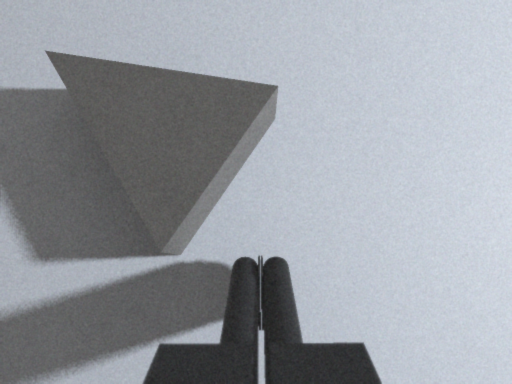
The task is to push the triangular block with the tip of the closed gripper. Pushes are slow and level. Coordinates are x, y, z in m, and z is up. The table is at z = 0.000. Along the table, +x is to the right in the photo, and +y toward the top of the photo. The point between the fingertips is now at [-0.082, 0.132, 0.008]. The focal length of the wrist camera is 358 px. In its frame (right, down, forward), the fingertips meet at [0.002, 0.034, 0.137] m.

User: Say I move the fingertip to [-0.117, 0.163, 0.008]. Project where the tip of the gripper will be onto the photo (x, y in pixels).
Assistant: [171, 202]

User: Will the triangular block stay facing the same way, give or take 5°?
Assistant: No
